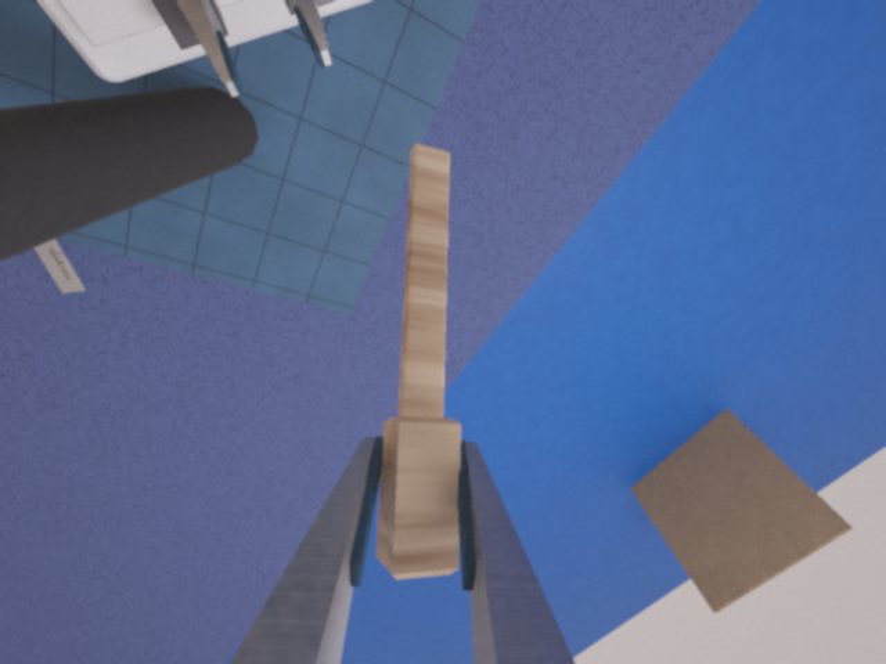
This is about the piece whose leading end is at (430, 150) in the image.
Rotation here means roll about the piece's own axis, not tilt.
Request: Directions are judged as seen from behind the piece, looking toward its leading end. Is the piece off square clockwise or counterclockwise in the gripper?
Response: Clockwise
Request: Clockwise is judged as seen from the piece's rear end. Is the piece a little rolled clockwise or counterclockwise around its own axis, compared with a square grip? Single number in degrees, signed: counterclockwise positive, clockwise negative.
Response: -19
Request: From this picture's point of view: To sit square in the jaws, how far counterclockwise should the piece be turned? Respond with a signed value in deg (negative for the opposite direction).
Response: 19
